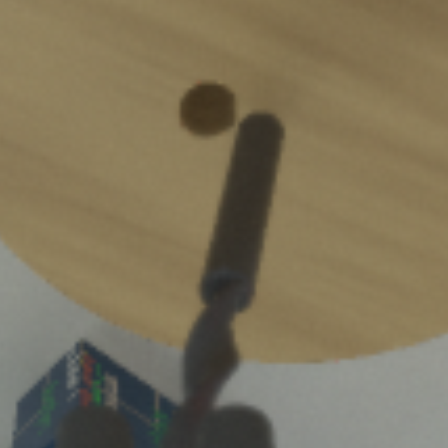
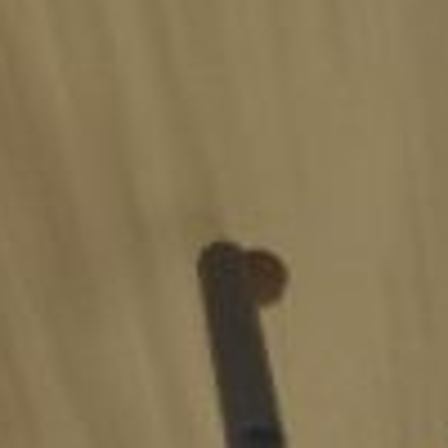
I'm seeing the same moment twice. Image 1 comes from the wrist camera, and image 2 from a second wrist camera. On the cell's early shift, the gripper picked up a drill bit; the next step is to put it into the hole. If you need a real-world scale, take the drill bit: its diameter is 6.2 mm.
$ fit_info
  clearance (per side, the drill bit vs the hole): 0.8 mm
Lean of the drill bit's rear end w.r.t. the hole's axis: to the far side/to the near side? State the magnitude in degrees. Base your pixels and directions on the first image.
1 degree to the far side

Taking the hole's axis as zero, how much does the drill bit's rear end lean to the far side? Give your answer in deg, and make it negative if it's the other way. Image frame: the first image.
1

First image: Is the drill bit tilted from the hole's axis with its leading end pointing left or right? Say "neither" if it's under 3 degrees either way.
right

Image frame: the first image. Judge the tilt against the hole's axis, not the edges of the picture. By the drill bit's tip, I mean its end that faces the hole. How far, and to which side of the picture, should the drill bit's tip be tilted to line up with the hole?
10° to the left

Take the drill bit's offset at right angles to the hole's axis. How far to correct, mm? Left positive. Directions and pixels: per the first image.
6.7 mm

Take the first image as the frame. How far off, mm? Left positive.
-6.7 mm
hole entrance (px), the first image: (208, 111)
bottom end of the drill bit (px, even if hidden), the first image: (261, 130)
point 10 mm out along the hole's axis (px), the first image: (210, 145)
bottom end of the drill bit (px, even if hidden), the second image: (221, 261)
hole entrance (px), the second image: (256, 280)
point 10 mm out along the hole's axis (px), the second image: (255, 315)
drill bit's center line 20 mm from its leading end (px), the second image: (239, 354)
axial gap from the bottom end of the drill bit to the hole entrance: 6.6 mm
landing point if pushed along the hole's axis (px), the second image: (223, 239)
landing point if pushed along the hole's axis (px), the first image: (258, 108)

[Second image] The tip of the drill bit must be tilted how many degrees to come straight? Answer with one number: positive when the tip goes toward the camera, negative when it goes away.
-6°

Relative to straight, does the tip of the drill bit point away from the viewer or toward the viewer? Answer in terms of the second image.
toward

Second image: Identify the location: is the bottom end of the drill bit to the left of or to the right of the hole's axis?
left

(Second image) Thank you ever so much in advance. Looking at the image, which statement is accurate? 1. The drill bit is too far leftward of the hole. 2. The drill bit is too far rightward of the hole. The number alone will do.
1
